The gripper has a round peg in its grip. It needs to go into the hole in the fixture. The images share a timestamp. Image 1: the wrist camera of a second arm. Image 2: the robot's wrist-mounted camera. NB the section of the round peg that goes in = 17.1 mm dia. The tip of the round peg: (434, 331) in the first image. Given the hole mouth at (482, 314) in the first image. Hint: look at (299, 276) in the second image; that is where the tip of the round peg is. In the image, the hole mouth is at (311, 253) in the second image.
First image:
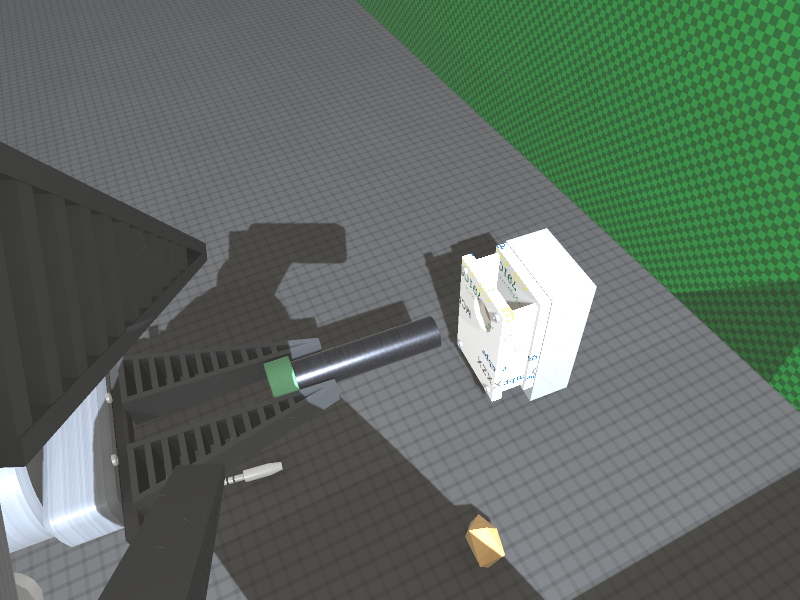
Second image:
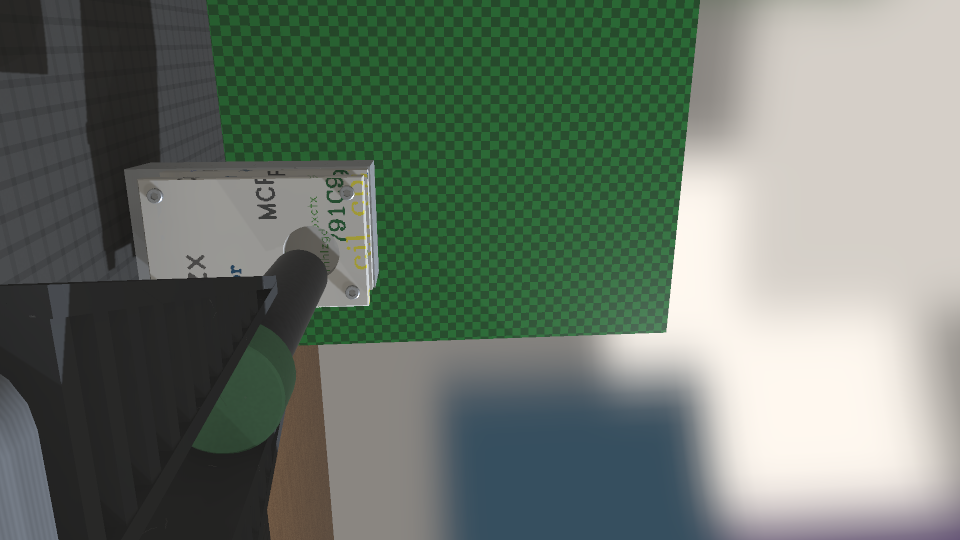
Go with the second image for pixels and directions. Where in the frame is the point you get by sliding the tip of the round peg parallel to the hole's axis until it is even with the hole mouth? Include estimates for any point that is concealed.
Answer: (313, 255)
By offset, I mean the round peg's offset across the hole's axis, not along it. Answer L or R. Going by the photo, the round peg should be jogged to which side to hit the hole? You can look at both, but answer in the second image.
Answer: L
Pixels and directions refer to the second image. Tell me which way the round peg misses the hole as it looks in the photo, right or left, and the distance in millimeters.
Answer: Right, 0.6 millimeters
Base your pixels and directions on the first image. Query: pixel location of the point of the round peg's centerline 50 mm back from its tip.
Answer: (342, 362)
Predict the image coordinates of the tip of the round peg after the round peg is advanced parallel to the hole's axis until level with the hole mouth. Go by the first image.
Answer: (483, 315)
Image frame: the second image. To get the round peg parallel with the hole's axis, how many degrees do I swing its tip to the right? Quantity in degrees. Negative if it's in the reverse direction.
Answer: 0
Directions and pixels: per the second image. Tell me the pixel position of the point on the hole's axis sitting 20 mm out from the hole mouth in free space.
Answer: (301, 267)
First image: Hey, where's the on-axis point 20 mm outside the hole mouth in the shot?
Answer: (447, 326)
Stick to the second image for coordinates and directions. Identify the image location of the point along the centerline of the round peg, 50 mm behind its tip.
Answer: (264, 331)
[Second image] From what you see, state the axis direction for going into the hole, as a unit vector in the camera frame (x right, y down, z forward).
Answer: [-0.09, -0.25, 0.96]
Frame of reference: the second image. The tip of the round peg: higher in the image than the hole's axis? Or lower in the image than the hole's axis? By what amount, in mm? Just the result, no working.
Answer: lower, 0.8 mm
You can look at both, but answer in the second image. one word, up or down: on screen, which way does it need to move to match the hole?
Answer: up
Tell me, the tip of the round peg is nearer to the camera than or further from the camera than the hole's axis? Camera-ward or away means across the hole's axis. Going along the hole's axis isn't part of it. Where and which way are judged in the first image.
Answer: nearer
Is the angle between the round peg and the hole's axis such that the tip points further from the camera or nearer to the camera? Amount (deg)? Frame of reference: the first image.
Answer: 0°
